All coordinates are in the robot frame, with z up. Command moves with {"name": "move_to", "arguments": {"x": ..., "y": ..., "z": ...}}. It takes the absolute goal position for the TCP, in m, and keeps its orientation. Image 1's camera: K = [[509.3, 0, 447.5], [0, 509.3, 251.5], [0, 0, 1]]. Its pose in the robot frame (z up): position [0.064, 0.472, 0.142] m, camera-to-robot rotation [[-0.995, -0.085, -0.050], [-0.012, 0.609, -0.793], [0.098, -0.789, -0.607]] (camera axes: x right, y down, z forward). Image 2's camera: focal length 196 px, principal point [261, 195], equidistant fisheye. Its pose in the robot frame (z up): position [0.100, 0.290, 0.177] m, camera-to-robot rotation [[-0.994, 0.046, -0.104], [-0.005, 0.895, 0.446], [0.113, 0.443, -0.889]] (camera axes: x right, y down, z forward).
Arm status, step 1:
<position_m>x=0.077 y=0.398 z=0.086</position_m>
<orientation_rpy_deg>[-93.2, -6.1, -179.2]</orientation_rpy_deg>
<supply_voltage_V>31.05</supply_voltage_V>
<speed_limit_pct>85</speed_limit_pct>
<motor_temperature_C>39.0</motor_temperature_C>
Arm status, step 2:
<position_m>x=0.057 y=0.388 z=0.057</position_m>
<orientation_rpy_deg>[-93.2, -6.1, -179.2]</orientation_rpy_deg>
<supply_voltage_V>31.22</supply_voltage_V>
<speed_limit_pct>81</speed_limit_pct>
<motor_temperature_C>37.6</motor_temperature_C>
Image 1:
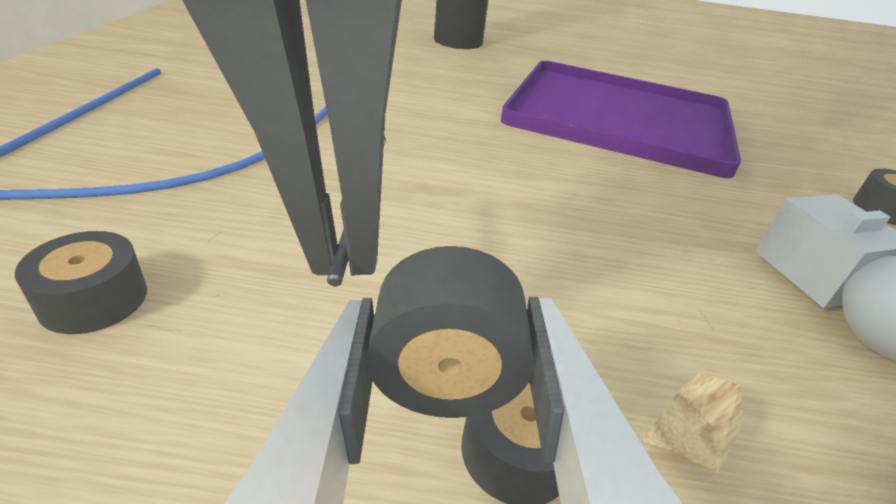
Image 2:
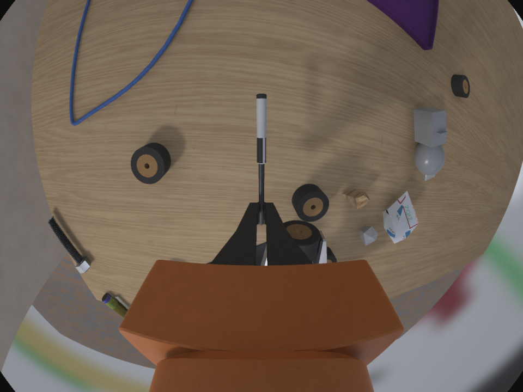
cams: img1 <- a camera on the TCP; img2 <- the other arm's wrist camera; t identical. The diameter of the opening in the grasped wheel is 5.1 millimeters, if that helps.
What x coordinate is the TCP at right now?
0.057
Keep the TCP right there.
{"name": "move_to", "arguments": {"x": 0.057, "y": 0.388, "z": 0.057}}
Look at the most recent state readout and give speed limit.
81%
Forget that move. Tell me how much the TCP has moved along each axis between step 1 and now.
x=-0.020 y=-0.010 z=-0.029
